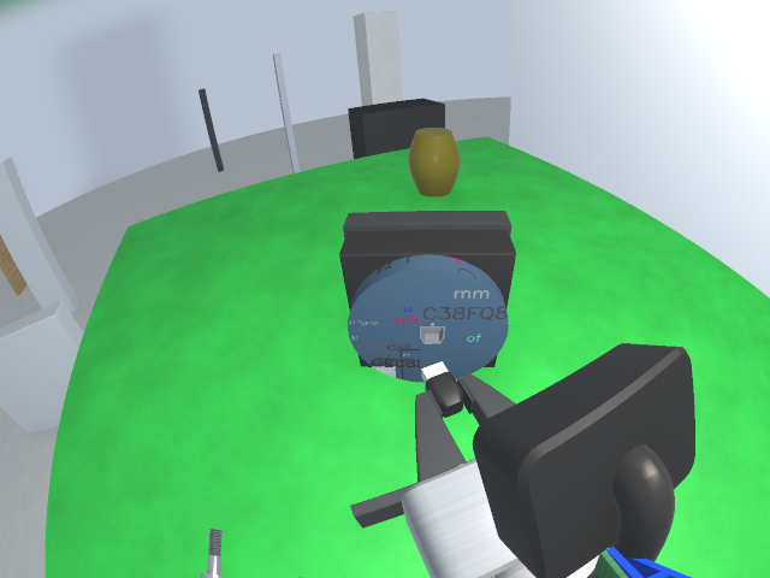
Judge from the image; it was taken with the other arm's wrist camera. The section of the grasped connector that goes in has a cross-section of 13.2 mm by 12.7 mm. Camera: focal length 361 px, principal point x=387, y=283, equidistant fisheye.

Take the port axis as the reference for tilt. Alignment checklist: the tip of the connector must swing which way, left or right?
right

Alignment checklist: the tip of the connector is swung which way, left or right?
left

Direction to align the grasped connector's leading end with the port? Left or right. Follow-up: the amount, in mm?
0 mm

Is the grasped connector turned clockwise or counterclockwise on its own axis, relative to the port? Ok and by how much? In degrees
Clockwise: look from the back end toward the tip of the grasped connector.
1 degree counterclockwise

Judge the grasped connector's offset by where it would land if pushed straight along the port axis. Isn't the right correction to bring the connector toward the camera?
Yes

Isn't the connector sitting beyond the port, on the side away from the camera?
Yes
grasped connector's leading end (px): x=431, y=371
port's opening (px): x=432, y=335
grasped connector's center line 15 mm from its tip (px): x=443, y=391
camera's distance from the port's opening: 22.4 cm
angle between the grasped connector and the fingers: 0 degrees
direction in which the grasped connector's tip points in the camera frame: [-0.33, -0.56, 0.76]
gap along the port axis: 26 mm
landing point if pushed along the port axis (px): x=431, y=339
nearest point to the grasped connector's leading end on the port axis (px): x=432, y=368
